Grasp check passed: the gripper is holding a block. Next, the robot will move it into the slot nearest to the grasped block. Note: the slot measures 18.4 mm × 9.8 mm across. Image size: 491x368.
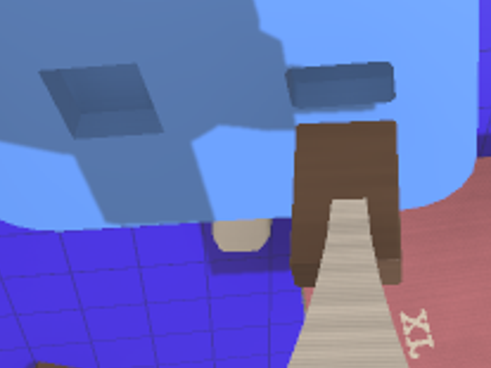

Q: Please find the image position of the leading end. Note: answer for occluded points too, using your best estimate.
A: (347, 136)
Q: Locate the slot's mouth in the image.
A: (341, 85)
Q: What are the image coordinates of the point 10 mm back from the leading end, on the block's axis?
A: (347, 185)
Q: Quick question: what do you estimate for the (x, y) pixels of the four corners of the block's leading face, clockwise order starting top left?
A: (295, 123), (396, 119), (397, 148), (300, 152)
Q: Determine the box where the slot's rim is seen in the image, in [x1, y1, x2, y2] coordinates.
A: [283, 60, 396, 109]
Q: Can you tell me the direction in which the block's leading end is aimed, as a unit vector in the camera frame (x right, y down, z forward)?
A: [0.00, -0.84, 0.54]
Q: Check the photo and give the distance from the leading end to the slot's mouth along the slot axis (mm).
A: 8 mm
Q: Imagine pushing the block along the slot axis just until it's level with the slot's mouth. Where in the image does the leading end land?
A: (347, 102)
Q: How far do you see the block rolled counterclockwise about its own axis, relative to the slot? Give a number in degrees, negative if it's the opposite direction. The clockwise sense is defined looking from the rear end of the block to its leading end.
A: -2
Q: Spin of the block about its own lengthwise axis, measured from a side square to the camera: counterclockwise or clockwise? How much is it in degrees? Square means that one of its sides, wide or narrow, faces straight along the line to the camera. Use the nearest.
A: counterclockwise, 4°
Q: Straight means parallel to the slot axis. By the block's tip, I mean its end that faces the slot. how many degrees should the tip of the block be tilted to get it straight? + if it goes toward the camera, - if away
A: -6°
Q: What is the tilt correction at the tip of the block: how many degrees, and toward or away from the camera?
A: 6° away from the camera
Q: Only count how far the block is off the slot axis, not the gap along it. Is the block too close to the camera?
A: No.
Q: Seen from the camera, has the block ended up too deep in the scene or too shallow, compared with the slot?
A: Too deep
